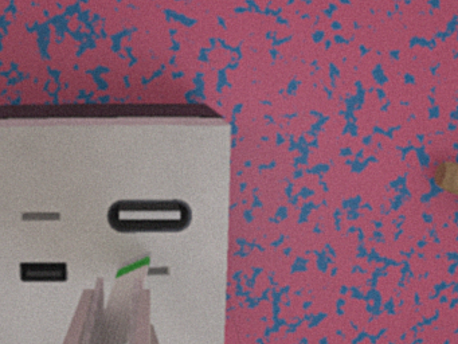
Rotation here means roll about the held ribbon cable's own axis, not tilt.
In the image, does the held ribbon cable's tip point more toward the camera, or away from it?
away
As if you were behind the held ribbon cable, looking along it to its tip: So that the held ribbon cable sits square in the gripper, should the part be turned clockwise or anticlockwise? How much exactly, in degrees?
clockwise, 27 degrees
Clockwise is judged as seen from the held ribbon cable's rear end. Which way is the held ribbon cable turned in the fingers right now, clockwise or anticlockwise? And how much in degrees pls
anticlockwise, 27 degrees
